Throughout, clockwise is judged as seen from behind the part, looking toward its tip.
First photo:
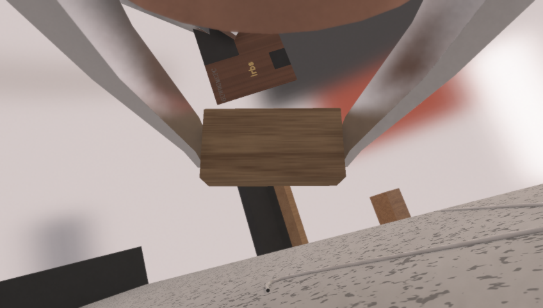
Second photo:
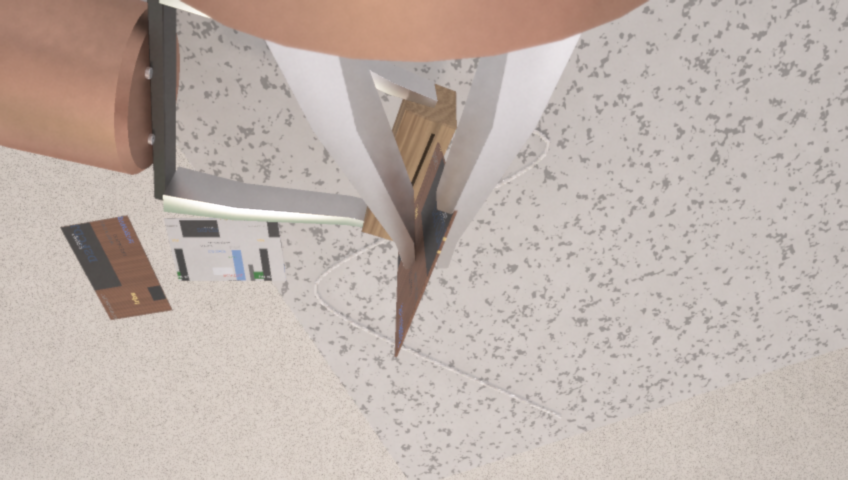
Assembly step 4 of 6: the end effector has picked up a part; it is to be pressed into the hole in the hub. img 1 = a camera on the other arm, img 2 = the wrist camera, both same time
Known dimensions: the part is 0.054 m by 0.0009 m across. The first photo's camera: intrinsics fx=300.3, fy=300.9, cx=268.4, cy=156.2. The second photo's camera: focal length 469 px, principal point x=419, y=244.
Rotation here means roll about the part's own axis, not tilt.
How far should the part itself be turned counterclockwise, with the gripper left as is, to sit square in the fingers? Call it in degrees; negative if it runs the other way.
21.1

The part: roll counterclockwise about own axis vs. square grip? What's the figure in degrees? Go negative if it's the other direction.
-21.1
